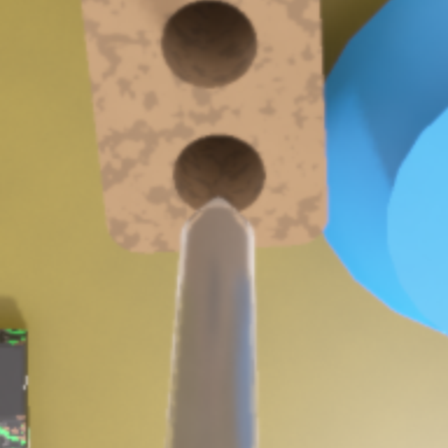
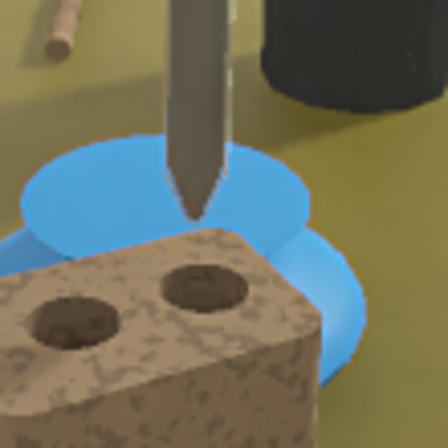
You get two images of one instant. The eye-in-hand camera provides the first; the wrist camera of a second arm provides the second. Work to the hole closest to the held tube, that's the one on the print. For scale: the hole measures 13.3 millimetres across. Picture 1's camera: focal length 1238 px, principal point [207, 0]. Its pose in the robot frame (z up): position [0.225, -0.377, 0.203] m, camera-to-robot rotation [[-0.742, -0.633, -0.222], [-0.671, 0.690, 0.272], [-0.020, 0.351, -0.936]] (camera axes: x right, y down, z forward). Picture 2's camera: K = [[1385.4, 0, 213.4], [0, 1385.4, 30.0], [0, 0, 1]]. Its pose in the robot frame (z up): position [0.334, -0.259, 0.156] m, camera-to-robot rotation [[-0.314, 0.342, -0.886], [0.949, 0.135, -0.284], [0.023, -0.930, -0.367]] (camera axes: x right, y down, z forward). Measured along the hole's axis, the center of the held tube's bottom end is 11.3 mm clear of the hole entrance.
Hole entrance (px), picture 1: [219, 175]
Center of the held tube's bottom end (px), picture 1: [218, 205]
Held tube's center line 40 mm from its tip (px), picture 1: [213, 400]
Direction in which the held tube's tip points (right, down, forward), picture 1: [0.02, -0.35, 0.94]
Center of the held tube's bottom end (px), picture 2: [194, 221]
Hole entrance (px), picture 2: [203, 287]
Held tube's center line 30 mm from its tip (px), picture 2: [198, 24]
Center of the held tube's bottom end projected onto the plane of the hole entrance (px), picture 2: [192, 290]
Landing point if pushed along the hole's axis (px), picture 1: [219, 164]
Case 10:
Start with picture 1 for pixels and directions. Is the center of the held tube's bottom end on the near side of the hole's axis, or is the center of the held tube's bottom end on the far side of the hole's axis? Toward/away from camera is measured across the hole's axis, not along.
Near side
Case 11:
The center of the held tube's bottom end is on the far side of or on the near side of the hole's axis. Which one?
Near side
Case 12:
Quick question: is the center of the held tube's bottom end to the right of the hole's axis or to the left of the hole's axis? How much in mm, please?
0.0 mm
